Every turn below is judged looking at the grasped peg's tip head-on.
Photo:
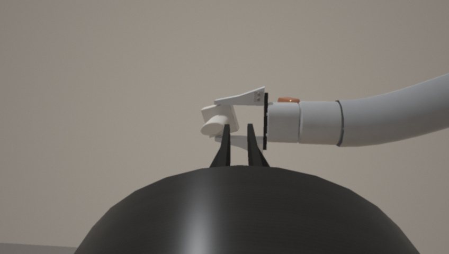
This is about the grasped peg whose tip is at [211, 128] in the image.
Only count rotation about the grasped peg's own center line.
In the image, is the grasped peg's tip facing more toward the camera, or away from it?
toward

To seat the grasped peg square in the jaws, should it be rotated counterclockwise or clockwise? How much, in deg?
clockwise, 16 deg
